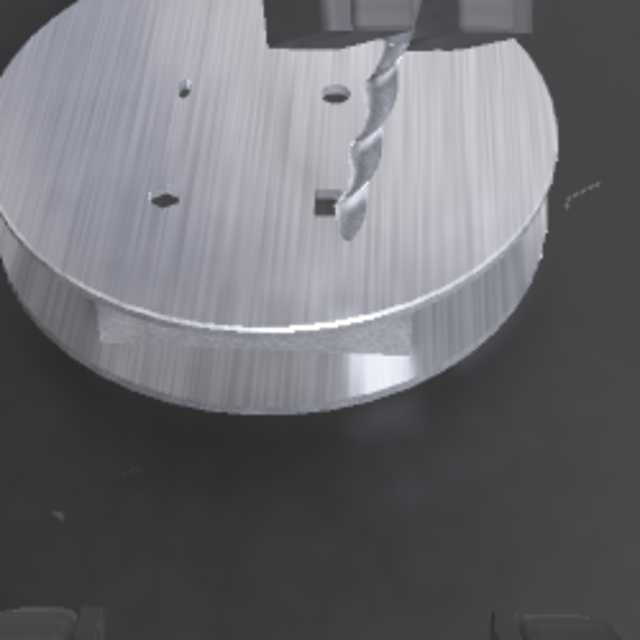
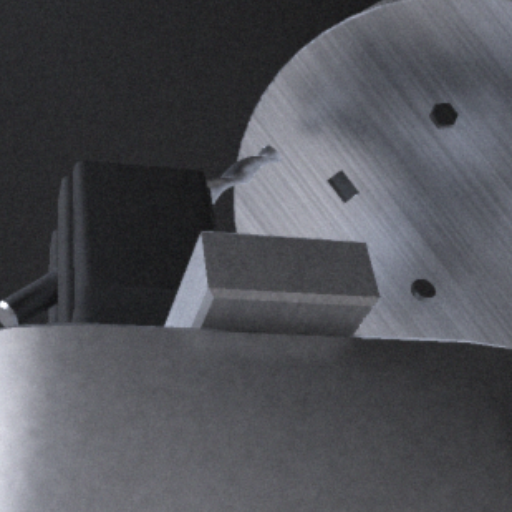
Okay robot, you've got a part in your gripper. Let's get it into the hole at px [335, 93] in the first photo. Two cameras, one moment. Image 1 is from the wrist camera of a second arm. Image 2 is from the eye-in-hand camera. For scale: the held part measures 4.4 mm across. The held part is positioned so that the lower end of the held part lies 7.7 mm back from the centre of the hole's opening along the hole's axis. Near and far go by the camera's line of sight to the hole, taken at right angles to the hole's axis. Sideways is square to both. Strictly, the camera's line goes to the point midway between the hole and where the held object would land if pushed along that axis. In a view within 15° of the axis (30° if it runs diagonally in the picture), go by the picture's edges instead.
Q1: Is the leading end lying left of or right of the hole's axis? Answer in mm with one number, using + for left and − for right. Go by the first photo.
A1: -1.9
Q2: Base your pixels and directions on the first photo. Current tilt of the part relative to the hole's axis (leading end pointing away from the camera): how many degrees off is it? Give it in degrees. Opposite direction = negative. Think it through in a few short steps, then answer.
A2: If it were straight, the part would be seen about 45° from end-on
It's seen about 42° from end-on
Its back end leans 45 - 42 = 3° closer to the camera, so its leading end points farther from the camera
Answer: 3
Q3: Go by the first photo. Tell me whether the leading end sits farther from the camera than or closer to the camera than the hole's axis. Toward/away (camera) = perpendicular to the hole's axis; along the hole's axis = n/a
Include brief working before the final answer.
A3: The first photo: leading end at [345, 229], hole at [335, 93]
The second photo: leading end at [273, 153], hole at [423, 290]
Let g be the gap along the axis, d the offset away from the first photo's camera, and s the offset to the right in the first photo
s ≈ 1.9 mm
In the first photo it looks -18.4 mm out along the axis: 0.77 g + 0.64 d = -18.4
In the second photo it looks -36.1 mm across the axis (right is positive): 0.94 d - 0.34 s = -36.1
Solving: g = 7.5 mm, d = -37.7 mm
Answer: Closer
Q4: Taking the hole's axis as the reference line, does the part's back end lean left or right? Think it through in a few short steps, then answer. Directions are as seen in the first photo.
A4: Leading end at [345, 229]
30 mm back along its center line: [385, 69]
If it were straight, that would be at [349, 57]
The difference has a component of 35.5 px right
At about 8.1 px/mm, that's 35.5 / 8.1 = 4.4 mm
Its back end leans asin(4.4 / 30) = 8° that way, so its leading end points left
Answer: Right
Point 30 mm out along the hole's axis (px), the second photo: [365, 370]
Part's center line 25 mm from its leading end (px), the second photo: [188, 205]
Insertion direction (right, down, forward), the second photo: [0.53, -0.39, 0.75]
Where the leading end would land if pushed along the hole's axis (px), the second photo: [291, 141]
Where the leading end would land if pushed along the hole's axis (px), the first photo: [344, 268]
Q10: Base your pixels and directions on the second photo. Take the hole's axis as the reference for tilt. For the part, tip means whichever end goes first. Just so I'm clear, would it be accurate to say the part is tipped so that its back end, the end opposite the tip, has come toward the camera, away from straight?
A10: No
